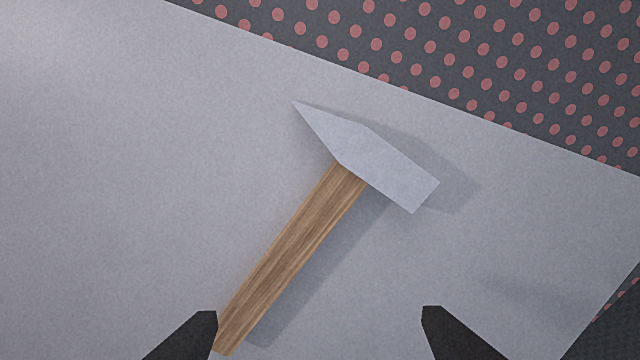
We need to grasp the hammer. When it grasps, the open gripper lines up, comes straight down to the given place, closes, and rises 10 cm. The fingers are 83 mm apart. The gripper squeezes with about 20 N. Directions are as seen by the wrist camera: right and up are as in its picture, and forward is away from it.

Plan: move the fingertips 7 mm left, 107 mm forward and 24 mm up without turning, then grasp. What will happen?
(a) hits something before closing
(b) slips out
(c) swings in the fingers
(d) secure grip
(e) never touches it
c

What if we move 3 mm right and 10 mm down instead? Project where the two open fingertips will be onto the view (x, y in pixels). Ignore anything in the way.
(223, 343) and (428, 338)

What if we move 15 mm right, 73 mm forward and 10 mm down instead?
(280, 277) and (402, 275)
